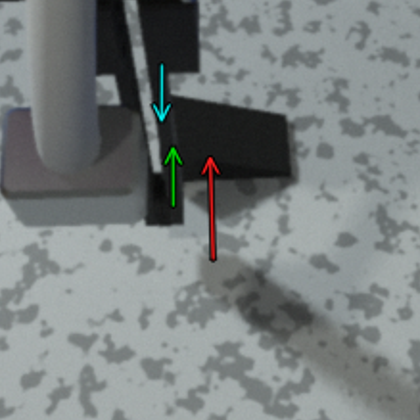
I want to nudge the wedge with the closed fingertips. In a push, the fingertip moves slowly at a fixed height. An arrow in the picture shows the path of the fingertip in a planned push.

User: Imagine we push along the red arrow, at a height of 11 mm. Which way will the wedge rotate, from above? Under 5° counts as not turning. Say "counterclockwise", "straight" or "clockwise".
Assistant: straight
